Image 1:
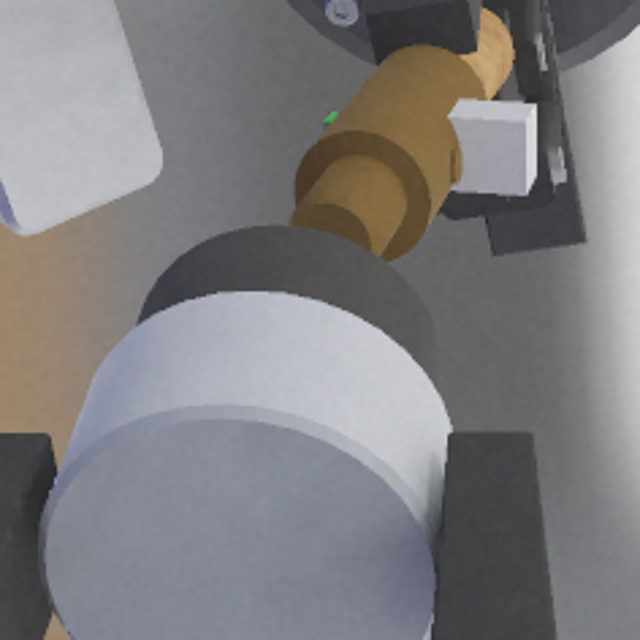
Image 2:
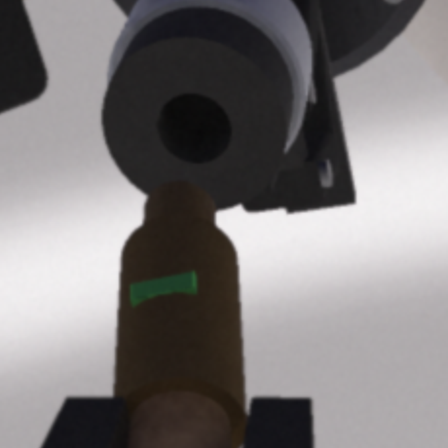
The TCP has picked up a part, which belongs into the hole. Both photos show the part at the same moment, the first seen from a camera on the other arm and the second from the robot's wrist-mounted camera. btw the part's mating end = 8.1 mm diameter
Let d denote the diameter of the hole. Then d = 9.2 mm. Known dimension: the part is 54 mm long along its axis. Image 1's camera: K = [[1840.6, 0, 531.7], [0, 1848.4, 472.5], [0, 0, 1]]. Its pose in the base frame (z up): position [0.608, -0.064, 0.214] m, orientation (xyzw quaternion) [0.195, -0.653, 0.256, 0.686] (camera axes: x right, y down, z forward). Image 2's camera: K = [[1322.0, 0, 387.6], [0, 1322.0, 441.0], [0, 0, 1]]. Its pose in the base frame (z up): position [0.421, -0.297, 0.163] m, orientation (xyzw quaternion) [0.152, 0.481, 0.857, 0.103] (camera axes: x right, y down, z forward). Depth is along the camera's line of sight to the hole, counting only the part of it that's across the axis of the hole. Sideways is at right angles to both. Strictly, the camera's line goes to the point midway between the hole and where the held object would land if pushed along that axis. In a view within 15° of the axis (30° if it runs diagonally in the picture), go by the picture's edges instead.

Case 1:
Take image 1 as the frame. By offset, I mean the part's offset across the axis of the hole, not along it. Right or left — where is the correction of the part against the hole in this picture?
Left

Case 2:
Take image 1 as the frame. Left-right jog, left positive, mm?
1.2 mm
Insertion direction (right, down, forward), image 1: [-0.01, 0.58, -0.81]
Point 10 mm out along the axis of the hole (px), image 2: x=183, y=163
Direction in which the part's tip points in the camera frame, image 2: [-0.11, -0.70, 0.70]

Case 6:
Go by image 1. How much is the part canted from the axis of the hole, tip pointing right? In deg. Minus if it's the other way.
-11

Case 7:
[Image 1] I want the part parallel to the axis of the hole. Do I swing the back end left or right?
Left
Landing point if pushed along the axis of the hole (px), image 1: x=304, y=370
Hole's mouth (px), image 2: x=194, y=128
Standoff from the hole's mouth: 19.7 mm
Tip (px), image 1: x=330, y=243

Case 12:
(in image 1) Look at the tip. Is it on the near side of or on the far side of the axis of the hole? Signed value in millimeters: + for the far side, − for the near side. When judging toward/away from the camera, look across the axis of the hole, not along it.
0.5
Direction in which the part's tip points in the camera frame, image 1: [-0.18, 0.49, -0.85]

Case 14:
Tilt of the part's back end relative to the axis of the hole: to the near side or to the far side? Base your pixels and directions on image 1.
Far side

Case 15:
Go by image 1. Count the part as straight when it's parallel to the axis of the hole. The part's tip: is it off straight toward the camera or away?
Toward, by 3°.
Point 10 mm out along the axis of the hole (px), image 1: x=304, y=294
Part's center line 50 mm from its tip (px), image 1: x=457, y=63
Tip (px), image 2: x=179, y=207
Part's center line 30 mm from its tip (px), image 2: x=179, y=387
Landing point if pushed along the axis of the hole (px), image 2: x=202, y=135
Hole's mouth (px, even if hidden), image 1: x=289, y=361
